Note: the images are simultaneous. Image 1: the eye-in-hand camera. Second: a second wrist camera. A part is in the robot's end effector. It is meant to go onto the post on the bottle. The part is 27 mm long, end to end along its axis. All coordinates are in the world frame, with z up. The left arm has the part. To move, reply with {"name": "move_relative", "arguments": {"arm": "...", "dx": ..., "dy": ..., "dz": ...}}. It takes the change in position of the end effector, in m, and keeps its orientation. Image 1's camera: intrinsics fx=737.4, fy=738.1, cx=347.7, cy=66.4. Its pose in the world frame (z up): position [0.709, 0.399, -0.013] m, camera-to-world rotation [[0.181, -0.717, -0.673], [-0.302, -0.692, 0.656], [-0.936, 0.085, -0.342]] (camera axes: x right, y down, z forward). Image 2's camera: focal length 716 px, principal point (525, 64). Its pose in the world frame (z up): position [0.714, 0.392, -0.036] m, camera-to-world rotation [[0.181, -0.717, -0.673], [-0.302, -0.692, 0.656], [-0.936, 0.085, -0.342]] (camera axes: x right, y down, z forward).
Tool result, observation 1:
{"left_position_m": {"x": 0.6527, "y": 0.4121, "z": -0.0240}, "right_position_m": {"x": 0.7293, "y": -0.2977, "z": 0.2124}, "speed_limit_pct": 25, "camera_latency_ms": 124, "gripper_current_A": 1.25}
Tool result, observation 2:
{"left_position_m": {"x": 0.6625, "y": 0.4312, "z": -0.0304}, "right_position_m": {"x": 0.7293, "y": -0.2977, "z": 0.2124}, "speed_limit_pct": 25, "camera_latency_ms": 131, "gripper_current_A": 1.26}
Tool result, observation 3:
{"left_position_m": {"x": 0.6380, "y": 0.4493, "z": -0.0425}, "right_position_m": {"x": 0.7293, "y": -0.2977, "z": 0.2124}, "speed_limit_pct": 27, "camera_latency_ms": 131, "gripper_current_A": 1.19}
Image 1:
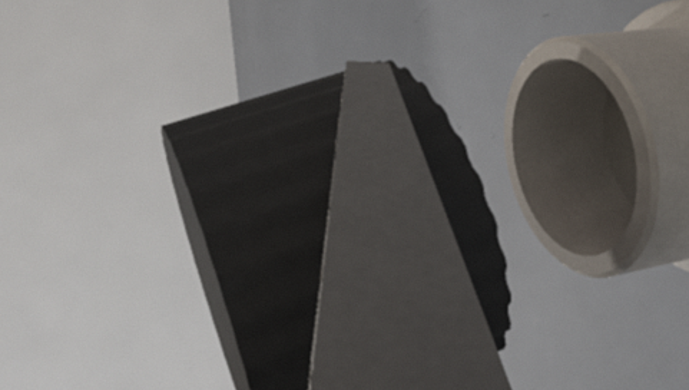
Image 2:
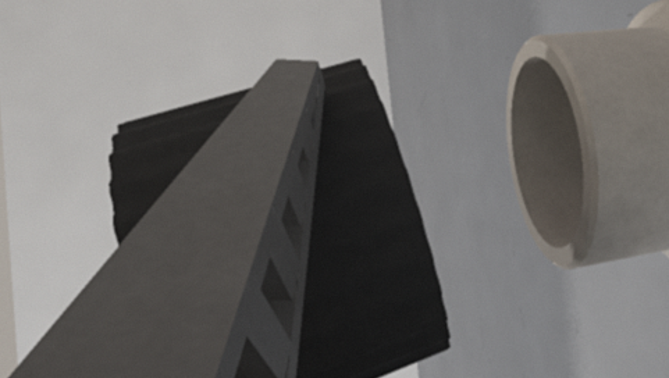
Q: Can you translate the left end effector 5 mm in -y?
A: {"name": "move_relative", "arguments": {"arm": "left", "dx": 0.0000, "dy": -0.0050, "dz": 0.0000}}
